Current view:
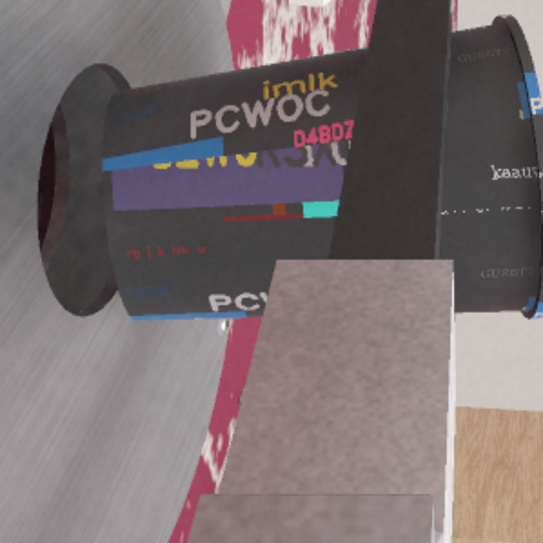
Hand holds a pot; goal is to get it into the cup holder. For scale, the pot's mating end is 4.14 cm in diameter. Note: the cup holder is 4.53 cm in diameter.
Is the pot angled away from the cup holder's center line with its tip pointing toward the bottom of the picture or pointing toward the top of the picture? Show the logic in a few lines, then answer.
Tip at [129, 204]
50 mm back along its center line: [404, 177]
If it were straight, that would be at [403, 218]
The difference has a component of 42.1 px toward the top of the picture
At about 5.5 px/mm, that's 42.1 / 5.5 = 7.7 mm
Its tail end leans asin(7.7 / 50) = 9° that way, so its tip points toward the bottom of the picture
So: down
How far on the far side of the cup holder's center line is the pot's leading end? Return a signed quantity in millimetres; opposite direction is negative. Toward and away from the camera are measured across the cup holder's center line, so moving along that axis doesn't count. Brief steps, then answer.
Tip at [129, 204], cup holder at [98, 189]
Gap along the axis ≈ 5.2 mm
Pushed straight in, it lands at [101, 203]
Its miss has a component of 4.1 px further from the camera
Scale that way ≈ 2.34 px/mm
Offset = 4.1 / 2.34 = 1.8 mm
So: 1.8
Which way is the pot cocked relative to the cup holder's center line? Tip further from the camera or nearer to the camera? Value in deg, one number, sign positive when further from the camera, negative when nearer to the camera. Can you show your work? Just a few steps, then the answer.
If it were straight, the pot would be seen about 68° from end-on
It's seen about 79° from end-on
Its tail end leans 79 - 68 = 11° further from the camera, so its tip points nearer to the camera
So: -11
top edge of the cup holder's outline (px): [108, 64]
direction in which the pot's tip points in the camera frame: [-0.99, 0.09, -0.14]
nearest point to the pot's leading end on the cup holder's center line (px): [126, 190]
